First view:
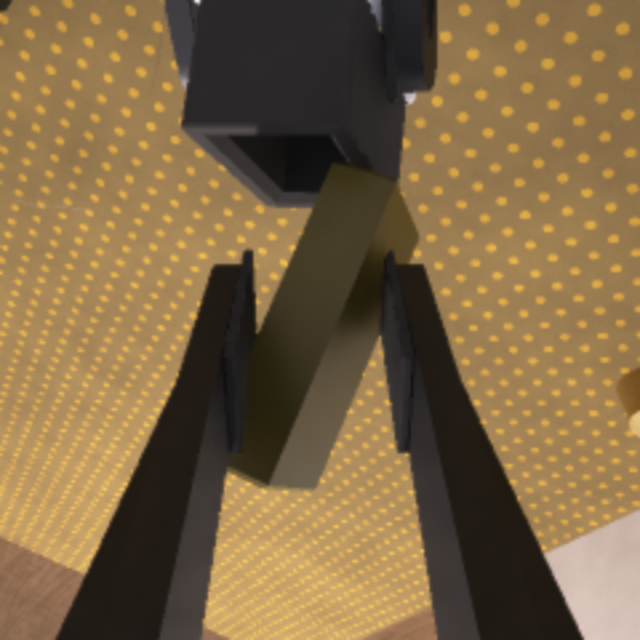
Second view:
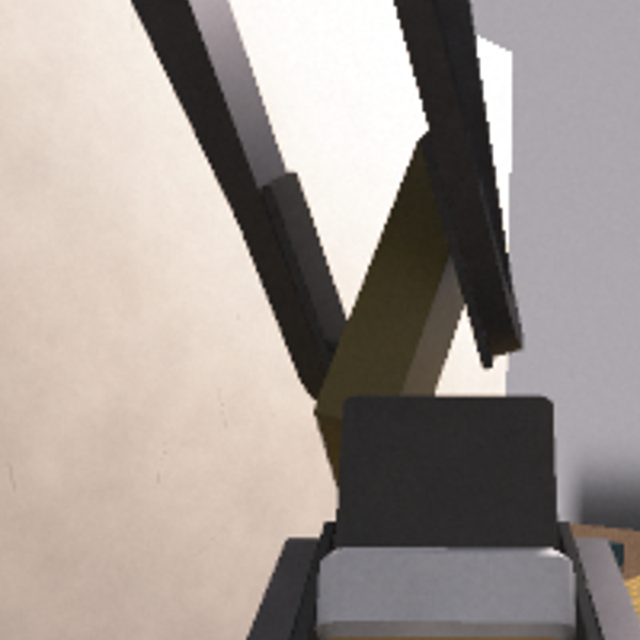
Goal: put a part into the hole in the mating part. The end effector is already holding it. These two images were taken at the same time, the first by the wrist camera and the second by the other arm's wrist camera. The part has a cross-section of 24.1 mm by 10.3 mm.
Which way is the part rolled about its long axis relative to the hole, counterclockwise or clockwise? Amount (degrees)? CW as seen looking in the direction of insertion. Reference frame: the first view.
Counterclockwise, 1°
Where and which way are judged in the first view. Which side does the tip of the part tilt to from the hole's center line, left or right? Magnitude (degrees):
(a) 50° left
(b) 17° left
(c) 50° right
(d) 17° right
d
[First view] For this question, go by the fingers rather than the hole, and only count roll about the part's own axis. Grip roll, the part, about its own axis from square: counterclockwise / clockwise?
Counterclockwise
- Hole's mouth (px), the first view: (300, 174)
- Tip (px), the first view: (381, 198)
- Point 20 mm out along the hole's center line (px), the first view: (285, 295)
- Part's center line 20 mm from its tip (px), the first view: (333, 312)
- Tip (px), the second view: (357, 465)
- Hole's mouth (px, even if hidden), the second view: (448, 472)
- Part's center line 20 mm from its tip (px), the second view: (399, 347)
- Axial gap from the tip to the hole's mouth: 2.7 mm
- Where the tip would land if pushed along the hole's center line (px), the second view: (356, 482)
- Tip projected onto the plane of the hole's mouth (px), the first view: (383, 181)
